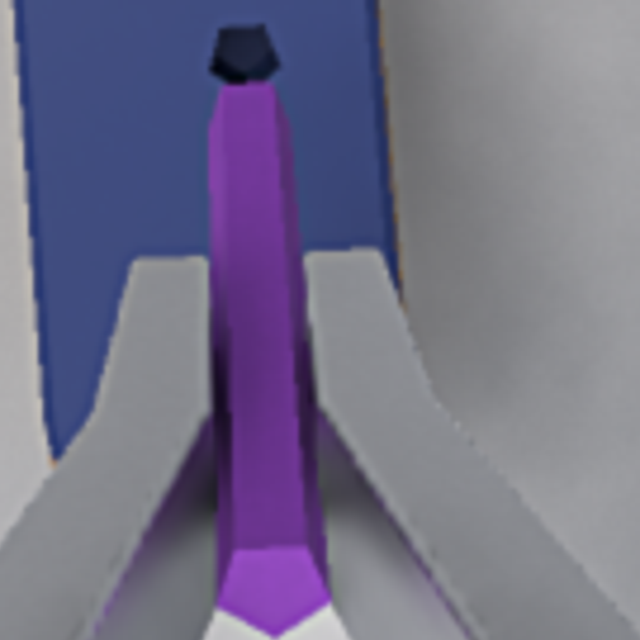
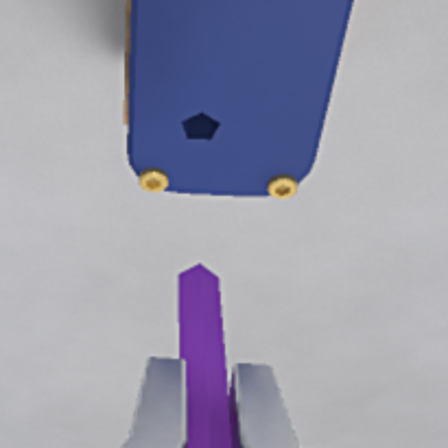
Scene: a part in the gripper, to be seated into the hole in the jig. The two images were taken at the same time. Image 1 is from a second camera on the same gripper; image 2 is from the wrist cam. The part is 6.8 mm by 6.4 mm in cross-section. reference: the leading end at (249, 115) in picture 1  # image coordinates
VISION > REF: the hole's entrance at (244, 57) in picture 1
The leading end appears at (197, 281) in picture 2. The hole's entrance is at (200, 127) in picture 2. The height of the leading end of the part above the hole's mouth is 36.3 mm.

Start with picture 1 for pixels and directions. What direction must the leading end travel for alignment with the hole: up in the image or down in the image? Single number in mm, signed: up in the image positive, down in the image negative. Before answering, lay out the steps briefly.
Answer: Leading end at (249, 115), hole at (244, 57)
Gap along the axis ≈ 36.3 mm
Pushed straight in, it lands at (244, 57)
Its miss has a component of 0.1 px down in the image
Scale that way ≈ 10.19 px/mm
Offset = 0.1 / 10.19 = 0.0 mm
Final answer: 0.0
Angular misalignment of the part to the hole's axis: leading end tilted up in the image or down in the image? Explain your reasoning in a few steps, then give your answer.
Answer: Leading end at (249, 115)
50 mm back along its center line: (269, 521)
If it were straight, that would be at (260, 246)
The difference has a component of 288.8 px down in the image
At about 16.8 px/mm, that's 288.8 / 16.8 = 17.2 mm
Its back end leans asin(17.2 / 50) = 20° that way, so its leading end points up in the image
Final answer: Up
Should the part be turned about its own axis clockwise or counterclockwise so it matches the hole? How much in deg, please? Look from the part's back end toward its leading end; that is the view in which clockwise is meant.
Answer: Counterclockwise, 2°
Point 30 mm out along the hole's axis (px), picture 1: (248, 103)
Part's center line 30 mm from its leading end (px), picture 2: (203, 395)
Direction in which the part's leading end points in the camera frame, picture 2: [0.05, -0.55, 0.83]
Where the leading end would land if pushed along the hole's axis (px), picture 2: (200, 127)
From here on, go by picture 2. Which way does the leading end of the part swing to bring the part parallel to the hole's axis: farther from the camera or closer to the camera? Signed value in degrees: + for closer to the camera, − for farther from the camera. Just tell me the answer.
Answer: 20
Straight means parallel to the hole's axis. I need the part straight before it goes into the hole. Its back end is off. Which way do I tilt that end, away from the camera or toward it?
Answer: Away from the camera.
